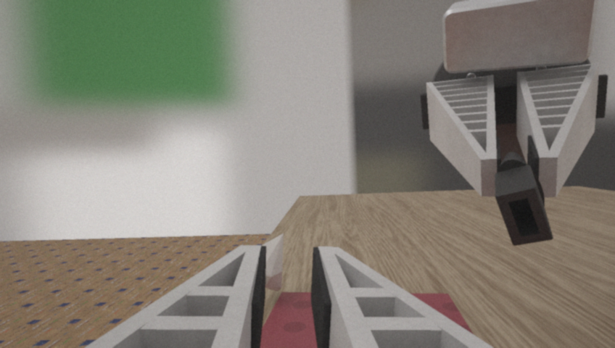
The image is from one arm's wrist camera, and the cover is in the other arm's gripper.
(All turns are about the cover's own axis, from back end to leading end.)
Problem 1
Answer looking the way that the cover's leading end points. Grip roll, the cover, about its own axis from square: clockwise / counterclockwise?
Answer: Clockwise
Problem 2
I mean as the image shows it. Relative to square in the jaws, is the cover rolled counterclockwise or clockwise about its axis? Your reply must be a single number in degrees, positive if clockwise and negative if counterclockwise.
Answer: -16
